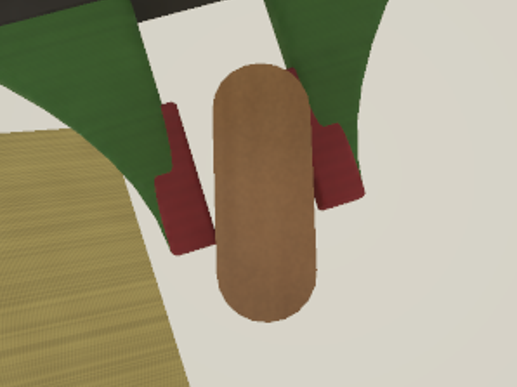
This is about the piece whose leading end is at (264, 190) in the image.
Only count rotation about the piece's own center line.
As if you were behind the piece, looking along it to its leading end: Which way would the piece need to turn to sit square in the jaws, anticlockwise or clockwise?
clockwise
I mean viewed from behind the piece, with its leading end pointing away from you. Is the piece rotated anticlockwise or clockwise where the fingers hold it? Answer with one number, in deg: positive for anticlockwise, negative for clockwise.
15
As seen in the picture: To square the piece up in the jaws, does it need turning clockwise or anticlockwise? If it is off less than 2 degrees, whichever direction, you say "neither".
anticlockwise
